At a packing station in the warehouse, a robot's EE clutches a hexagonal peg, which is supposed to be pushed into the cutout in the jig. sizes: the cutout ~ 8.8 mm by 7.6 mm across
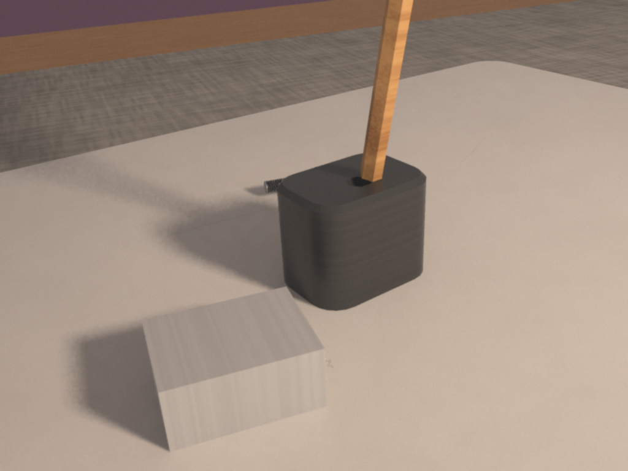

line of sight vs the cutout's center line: 67°
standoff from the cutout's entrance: 1 mm
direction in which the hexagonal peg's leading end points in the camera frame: [-0.08, 0.77, 0.63]
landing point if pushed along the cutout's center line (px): (370, 177)
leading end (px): (370, 175)
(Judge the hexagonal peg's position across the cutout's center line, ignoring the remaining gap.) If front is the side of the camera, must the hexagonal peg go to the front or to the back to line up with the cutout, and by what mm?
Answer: To the front, 3 mm.
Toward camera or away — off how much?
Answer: 3 mm away from the camera.
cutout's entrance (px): (358, 181)
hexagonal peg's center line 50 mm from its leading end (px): (395, 26)
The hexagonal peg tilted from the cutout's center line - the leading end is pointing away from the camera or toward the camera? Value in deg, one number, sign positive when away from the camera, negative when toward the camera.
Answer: 11
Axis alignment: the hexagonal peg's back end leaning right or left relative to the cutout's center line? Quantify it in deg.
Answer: right, 8°
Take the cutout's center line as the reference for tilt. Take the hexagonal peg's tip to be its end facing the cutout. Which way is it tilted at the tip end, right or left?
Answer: left
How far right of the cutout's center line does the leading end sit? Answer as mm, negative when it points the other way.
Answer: 4
